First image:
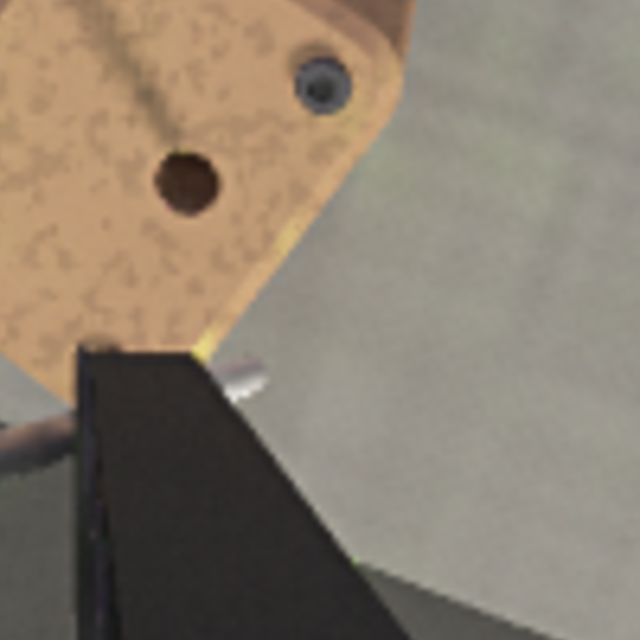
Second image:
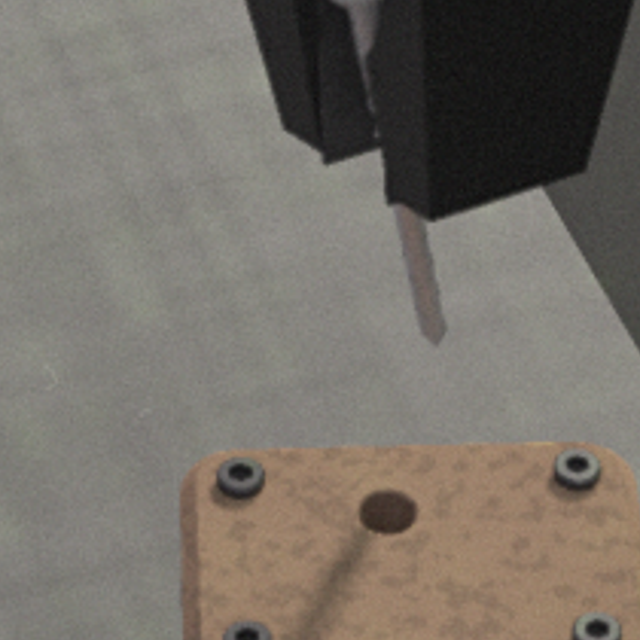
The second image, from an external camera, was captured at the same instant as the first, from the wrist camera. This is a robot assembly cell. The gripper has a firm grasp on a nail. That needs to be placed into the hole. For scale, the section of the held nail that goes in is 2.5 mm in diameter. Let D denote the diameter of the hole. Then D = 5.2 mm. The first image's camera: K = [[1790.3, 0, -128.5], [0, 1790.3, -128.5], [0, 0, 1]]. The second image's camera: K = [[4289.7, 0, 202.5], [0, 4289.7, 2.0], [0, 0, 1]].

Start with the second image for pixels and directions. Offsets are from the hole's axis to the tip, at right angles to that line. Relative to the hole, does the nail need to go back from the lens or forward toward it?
Forward toward the lens, 12.1 mm.
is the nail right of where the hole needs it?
yes
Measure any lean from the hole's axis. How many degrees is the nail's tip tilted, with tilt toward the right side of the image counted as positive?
6°
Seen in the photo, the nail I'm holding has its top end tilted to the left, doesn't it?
Yes
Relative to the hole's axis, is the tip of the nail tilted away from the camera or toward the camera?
away
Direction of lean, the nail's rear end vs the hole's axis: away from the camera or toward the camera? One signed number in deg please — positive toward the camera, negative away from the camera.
20
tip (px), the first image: (264, 368)
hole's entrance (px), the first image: (186, 182)
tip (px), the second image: (436, 344)
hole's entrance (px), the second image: (387, 511)
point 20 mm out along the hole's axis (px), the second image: (391, 353)
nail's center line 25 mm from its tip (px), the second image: (410, 219)
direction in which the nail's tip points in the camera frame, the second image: [0.14, 0.50, 0.86]
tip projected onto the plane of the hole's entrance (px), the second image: (434, 415)
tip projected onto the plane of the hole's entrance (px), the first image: (278, 319)
